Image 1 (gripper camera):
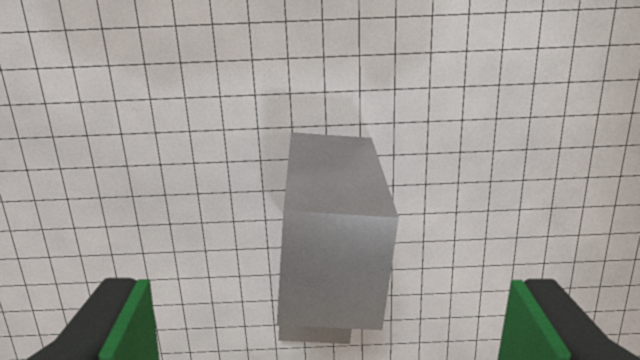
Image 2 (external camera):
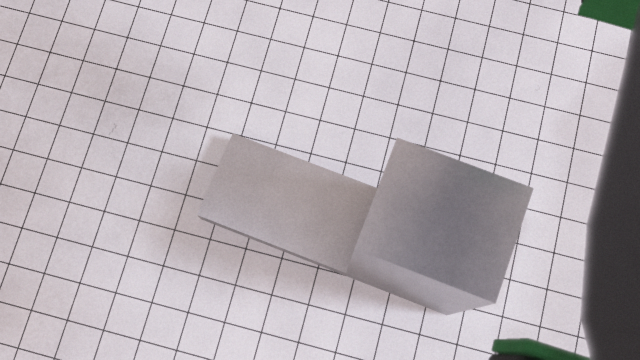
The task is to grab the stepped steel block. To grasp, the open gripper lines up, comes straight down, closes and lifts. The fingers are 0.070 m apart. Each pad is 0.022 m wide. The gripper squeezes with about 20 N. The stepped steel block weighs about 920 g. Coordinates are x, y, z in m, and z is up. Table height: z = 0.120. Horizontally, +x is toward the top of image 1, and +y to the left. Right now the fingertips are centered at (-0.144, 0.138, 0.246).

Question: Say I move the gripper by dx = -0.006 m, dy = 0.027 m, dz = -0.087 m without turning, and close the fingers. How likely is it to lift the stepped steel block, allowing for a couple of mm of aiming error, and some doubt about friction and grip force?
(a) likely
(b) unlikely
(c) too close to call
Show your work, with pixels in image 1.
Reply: Open fingertips: (143, 184) and (343, 185)
Their height above the table: 0.039 m
Way in: a finger hits the stepped steel block at (352, 213).
Answer: b

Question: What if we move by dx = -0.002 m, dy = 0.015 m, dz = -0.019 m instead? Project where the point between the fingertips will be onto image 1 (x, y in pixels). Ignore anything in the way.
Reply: (262, 282)

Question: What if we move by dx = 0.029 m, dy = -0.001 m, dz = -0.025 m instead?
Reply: (330, 150)
